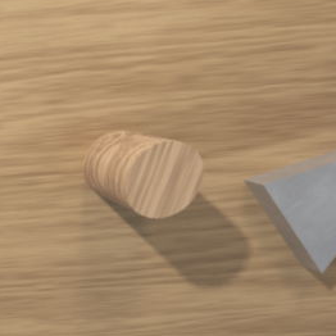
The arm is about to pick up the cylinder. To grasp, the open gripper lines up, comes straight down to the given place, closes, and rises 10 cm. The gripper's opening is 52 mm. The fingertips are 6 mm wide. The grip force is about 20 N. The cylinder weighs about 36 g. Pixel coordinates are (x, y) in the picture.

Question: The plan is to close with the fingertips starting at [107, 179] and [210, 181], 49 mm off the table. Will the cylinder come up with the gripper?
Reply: Yes.
